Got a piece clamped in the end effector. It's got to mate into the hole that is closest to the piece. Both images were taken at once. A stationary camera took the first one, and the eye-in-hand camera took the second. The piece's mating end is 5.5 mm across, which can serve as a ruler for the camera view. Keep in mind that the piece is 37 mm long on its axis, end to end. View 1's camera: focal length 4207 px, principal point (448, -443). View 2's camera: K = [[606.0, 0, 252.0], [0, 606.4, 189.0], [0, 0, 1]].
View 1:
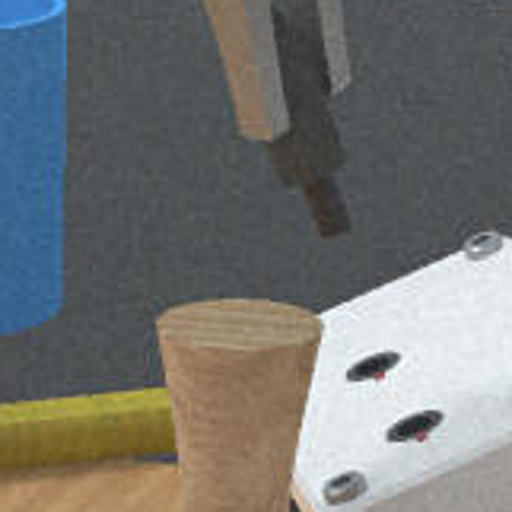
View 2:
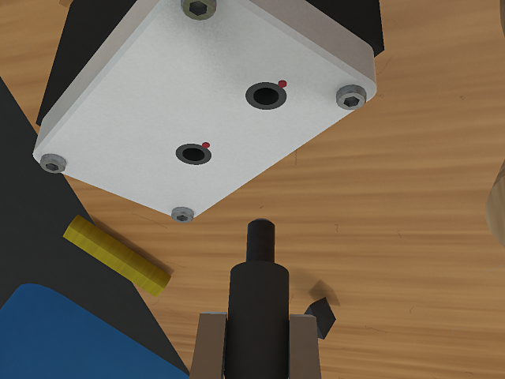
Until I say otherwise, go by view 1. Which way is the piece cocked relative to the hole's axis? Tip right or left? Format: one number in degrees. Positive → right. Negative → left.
0

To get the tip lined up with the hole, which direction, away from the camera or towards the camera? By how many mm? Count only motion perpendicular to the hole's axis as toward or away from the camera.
0.0 mm
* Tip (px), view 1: (339, 234)
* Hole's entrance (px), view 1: (414, 426)
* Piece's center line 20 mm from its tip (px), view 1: (292, 116)
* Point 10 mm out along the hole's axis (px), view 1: (391, 369)
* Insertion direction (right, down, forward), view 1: [0.34, 0.92, 0.19]
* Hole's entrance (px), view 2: (266, 96)
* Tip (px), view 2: (261, 223)
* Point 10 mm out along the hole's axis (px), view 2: (264, 130)
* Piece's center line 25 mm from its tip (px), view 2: (257, 345)
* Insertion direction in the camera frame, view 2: [0.04, -0.84, 0.54]
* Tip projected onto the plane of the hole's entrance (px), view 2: (265, 96)
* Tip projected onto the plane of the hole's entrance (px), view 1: (414, 426)
